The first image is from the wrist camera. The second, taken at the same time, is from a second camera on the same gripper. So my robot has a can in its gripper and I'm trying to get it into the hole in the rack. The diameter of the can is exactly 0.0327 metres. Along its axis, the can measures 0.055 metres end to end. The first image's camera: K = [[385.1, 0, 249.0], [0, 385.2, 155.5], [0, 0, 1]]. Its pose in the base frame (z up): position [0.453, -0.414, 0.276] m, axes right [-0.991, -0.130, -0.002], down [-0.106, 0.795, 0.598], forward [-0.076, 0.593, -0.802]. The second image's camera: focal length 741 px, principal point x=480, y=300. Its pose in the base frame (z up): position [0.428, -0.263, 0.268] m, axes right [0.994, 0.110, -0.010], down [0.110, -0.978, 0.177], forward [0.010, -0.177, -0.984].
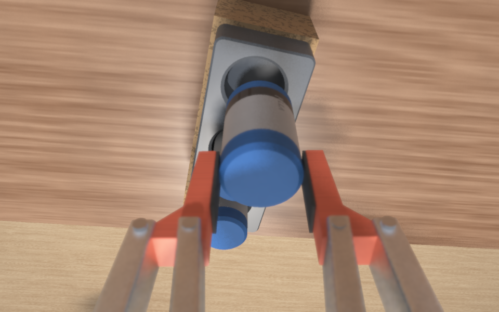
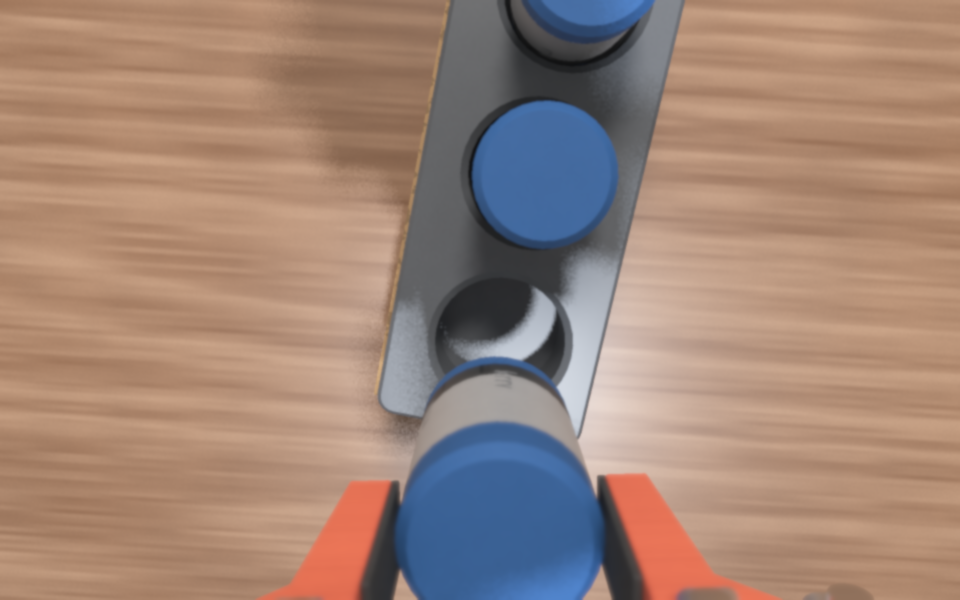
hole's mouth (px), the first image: x=254, y=88
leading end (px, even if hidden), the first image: x=259, y=109
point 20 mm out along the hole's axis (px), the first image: x=254, y=104
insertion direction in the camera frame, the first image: [0.00, -0.60, 0.80]
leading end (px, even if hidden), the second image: x=495, y=424
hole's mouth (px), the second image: x=500, y=343
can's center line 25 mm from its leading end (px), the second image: x=497, y=469
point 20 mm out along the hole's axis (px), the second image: x=501, y=362
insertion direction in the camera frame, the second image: [0.01, -0.18, 0.98]
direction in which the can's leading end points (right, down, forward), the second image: [0.01, -0.18, 0.98]
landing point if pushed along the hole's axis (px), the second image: x=494, y=375
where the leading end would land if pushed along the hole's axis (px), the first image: x=257, y=74
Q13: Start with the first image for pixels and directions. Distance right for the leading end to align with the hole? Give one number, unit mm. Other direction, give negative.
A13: -2.1
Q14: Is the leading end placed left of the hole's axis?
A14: no
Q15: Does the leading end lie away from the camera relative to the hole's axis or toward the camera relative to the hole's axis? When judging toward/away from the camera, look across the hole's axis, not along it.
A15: toward
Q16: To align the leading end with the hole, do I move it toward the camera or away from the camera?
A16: away
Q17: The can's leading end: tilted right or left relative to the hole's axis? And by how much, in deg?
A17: 0°
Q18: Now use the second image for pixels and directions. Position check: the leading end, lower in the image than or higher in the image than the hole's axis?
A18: lower
